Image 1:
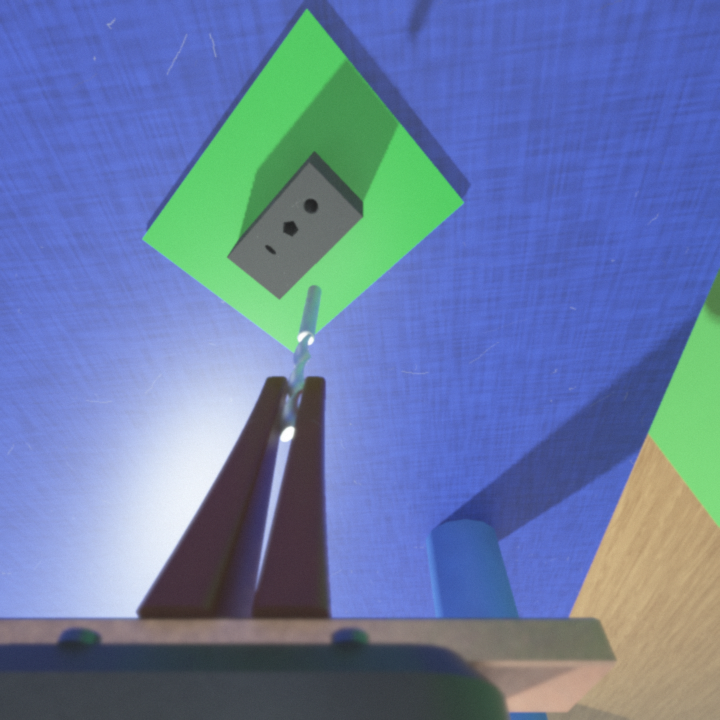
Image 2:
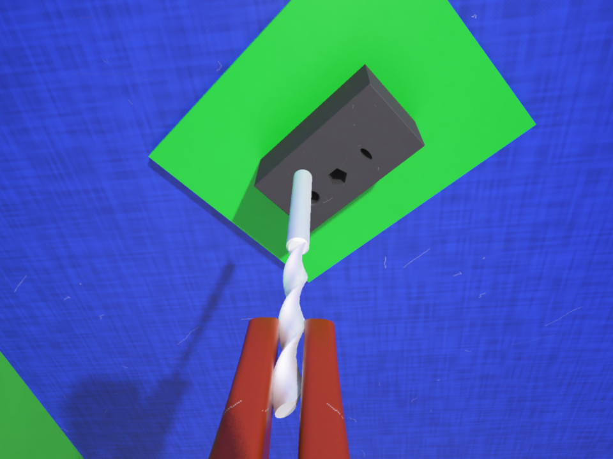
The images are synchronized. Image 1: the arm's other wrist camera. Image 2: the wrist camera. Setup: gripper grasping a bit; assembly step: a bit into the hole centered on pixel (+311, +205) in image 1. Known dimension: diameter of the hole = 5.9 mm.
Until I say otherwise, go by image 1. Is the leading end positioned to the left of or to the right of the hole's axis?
Right
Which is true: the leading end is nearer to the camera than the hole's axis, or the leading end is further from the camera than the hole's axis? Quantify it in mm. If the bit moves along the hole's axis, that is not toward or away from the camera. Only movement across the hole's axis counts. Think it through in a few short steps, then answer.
Image 1: leading end at (314,290), hole at (311,205)
Image 2: leading end at (302,176), hole at (311,198)
Let g be the gap along the axis, d the offset away from image 1's camera, and s the offset to the right in image 1
s ≈ 9.6 mm
In image 1 it looks 30.0 mm out along the axis: 0.3 g + 0.95 d - 0.08 s = 30.0
In image 2 it looks -6.4 mm out along the axis: 0.53 g - 0.82 d - 0.23 s = -6.4
Solving: g = 28.3 mm, d = 23.4 mm
Answer: Further, 23.4 mm
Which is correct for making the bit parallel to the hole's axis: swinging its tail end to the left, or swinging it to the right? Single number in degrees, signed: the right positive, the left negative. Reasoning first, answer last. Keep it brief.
Leading end at (314,290)
50 mm back along its center line: (300,365)
If it were straight, that would be at (300,365)
The difference has a component of 0.0 px to the right
At about 3.27 px/mm, that's 0.0 / 3.27 = 0.0 mm
Its tail end leans asin(0.0 / 50) = 0° that way
Answer: 0
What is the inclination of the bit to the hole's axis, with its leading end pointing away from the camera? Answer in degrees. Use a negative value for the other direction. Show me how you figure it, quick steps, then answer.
Leading end at (314,290)
50 mm back along its center line: (300,365)
If it were straight, that would be at (300,365)
The difference has a component of 0.0 px nearer to the camera
At about 2.55 px/mm, that's 0.0 / 2.55 = 0.0 mm
Its tail end leans asin(0.0 / 50) = 0° that way
Answer: 0
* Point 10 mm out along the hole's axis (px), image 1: (308,213)
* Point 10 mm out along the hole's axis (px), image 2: (310,212)
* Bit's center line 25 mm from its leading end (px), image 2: (299,223)
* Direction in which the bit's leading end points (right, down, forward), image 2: [0.03, -0.59, 0.81]
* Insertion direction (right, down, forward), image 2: [0.03, -0.59, 0.81]
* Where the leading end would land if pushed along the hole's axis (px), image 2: (305,137)
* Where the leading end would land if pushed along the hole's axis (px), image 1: (320,262)
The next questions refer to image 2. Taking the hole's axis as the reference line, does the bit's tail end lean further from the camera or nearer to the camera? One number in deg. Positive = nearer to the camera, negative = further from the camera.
0
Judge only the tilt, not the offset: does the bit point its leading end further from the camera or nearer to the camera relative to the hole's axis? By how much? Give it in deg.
0°
